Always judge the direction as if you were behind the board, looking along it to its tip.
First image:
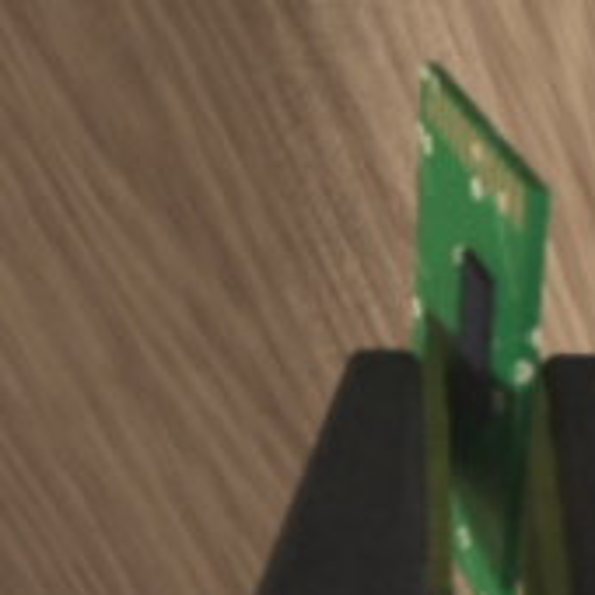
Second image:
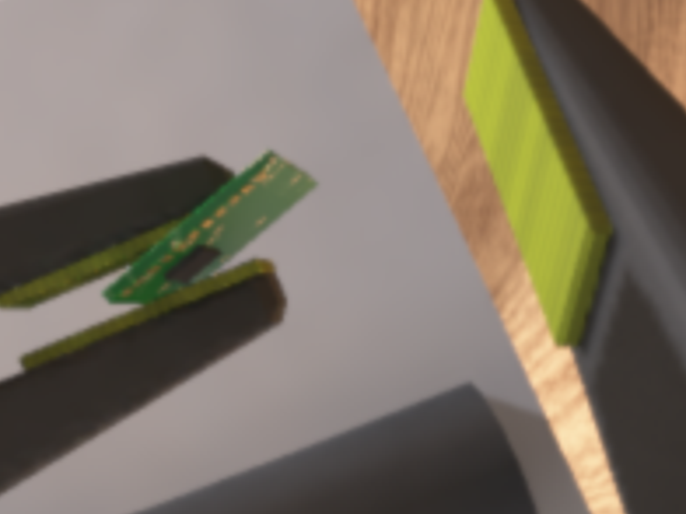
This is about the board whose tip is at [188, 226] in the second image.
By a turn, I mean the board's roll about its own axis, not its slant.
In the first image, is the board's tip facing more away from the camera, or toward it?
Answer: toward
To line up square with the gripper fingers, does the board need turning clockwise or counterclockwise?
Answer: counterclockwise
